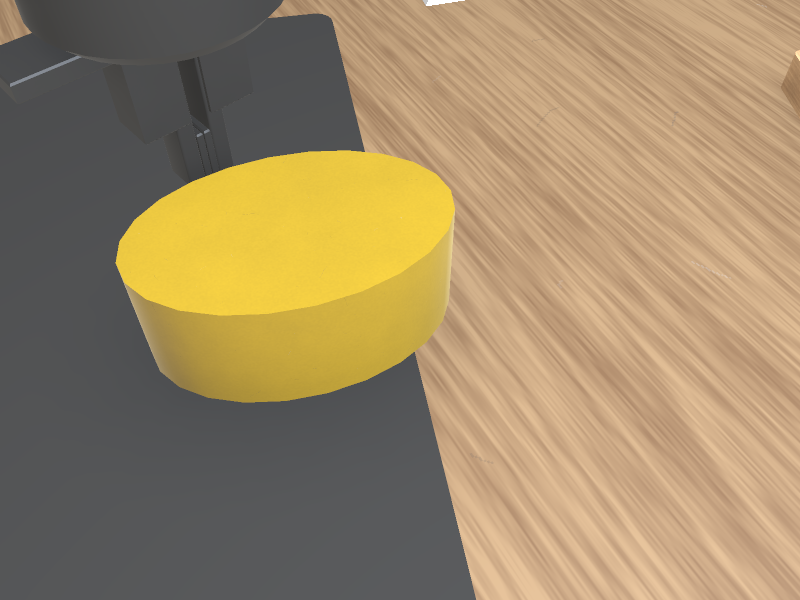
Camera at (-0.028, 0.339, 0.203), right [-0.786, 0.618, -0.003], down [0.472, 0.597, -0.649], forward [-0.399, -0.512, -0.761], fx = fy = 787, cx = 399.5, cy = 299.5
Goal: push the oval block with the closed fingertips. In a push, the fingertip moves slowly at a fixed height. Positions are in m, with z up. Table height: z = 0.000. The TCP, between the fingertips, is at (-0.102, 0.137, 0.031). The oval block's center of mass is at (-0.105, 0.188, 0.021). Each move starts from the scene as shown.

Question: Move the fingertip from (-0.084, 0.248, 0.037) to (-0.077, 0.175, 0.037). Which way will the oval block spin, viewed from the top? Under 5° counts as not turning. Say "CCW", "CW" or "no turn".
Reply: CW

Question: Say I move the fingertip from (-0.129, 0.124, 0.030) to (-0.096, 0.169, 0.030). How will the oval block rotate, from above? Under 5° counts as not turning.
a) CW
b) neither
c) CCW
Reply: c

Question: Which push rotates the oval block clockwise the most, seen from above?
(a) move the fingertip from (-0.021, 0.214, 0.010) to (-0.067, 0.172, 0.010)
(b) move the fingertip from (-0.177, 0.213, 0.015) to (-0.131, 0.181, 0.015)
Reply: (a)

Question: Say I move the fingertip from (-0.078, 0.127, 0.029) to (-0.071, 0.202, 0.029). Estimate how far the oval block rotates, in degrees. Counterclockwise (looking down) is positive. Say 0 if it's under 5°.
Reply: 44

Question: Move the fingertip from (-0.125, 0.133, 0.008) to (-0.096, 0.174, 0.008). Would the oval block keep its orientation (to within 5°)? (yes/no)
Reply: no

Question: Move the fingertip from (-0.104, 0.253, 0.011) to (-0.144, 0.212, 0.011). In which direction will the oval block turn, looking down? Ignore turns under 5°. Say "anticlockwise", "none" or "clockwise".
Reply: anticlockwise
